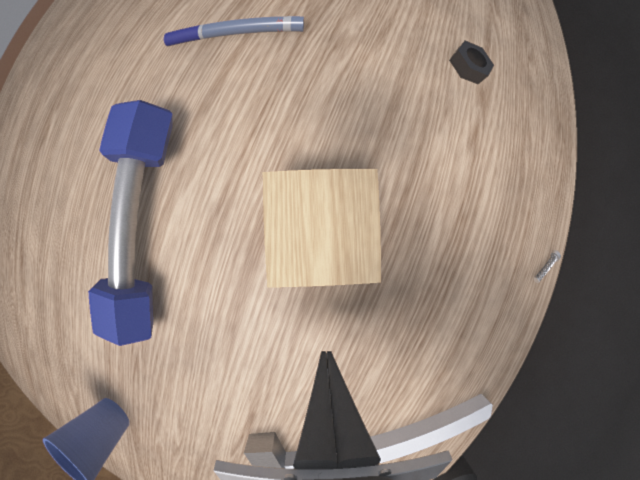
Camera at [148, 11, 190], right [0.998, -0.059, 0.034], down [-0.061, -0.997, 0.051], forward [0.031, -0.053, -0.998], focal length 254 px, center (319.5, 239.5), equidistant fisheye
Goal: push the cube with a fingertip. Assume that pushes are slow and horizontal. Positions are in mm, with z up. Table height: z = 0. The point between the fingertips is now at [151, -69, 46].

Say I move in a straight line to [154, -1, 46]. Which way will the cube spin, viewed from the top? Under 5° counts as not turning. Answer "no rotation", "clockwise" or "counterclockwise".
no rotation

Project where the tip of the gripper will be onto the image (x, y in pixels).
[323, 246]

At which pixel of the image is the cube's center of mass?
[320, 227]
